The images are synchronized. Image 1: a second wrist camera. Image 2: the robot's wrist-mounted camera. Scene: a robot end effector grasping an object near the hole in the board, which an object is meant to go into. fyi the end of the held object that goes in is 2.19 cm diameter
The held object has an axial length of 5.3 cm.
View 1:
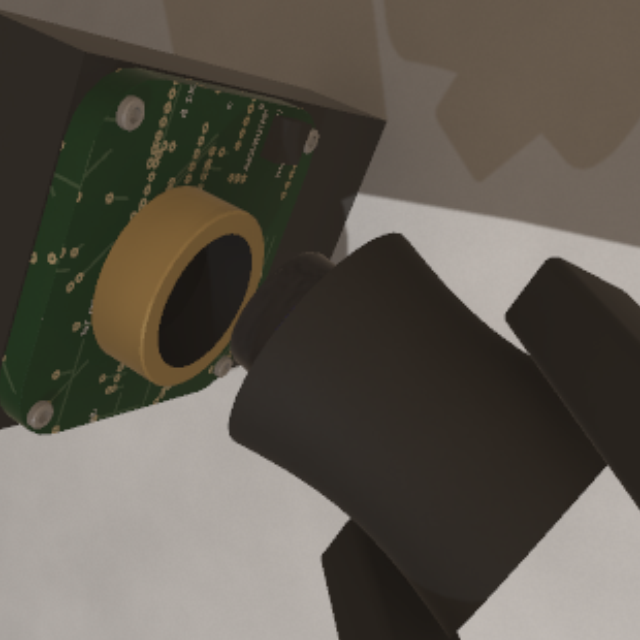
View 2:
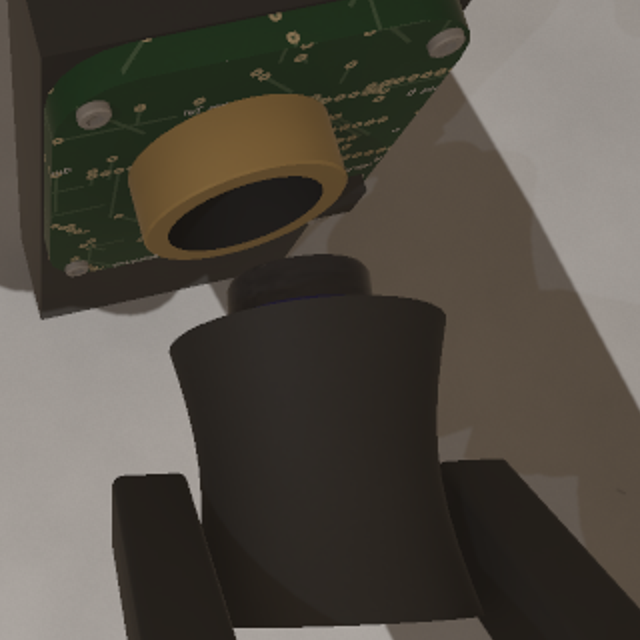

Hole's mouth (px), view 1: (206, 302)
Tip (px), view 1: (275, 305)
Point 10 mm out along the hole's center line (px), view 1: (254, 328)
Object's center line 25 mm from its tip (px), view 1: (395, 403)
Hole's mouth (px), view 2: (244, 216)
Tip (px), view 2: (296, 279)
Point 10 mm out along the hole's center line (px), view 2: (260, 274)
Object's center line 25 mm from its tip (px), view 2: (311, 435)
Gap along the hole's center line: 12 mm
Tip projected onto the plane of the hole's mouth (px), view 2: (275, 209)
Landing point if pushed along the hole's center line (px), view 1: (217, 273)

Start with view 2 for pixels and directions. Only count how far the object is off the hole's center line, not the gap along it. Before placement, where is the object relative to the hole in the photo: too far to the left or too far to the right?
It's too far to the right.

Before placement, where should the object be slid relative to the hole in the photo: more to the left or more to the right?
It should be slid more to the left.

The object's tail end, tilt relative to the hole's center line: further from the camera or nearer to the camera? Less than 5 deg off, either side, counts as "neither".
neither

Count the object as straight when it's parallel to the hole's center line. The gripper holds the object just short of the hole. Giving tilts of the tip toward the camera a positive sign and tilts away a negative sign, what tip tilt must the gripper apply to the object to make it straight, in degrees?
+4°

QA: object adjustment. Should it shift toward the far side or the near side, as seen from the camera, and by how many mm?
Near side, 2 mm

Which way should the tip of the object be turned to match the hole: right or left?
Left
